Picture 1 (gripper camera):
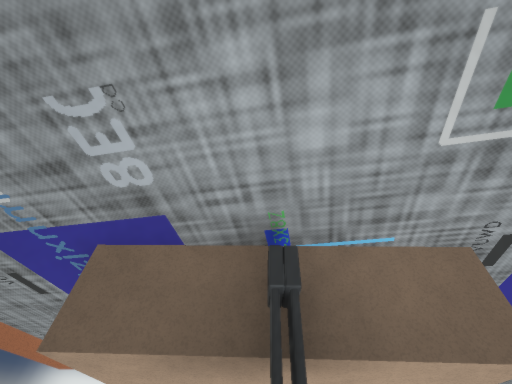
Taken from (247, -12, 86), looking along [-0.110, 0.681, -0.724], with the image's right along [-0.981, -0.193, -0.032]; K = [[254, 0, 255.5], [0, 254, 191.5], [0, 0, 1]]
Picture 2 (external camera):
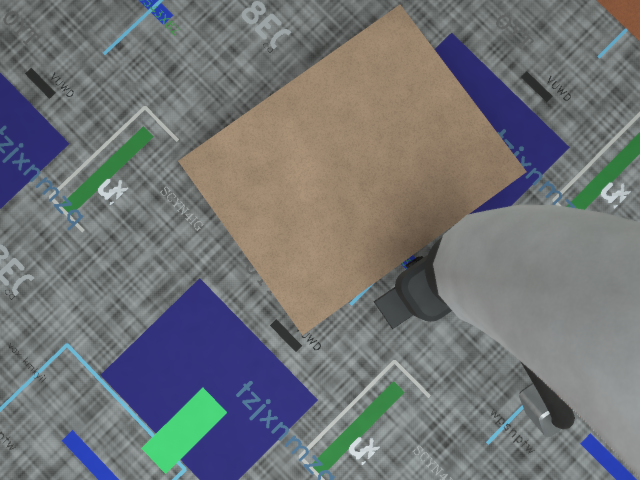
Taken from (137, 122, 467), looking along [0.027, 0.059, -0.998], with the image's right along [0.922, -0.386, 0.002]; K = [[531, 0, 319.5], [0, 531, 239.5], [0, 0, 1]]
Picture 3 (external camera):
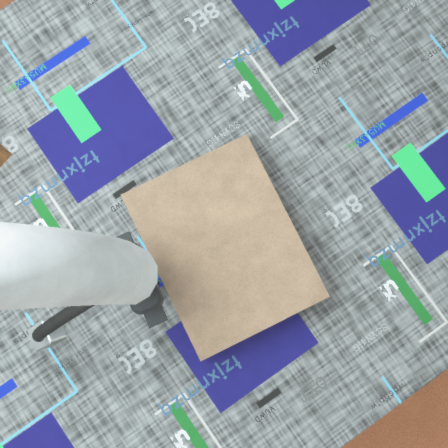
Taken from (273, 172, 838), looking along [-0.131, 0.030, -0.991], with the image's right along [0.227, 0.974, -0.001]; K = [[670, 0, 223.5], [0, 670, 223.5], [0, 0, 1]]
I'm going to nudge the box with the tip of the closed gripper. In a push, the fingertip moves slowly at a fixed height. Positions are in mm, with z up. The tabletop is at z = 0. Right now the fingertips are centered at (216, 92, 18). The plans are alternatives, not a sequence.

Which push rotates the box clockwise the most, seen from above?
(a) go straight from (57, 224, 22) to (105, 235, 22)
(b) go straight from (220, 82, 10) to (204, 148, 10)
(a)

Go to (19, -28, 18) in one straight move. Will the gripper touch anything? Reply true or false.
false

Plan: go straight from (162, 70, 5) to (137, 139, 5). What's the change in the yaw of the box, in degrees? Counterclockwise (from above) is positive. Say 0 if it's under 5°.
-19

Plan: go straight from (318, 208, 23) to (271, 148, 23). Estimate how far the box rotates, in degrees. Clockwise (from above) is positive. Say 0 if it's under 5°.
19

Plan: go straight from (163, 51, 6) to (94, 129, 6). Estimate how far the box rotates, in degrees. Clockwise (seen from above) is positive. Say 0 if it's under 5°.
21

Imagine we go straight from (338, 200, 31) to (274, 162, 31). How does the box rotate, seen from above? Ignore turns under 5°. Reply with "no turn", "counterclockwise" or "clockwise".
clockwise

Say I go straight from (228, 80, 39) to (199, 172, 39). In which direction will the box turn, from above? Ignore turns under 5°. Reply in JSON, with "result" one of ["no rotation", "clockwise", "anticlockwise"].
{"result": "no rotation"}

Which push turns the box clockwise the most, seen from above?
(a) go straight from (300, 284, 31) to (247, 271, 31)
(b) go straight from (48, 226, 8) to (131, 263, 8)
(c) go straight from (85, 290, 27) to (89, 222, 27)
(b)

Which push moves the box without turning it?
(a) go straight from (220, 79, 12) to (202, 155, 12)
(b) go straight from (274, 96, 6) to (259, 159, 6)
(a)
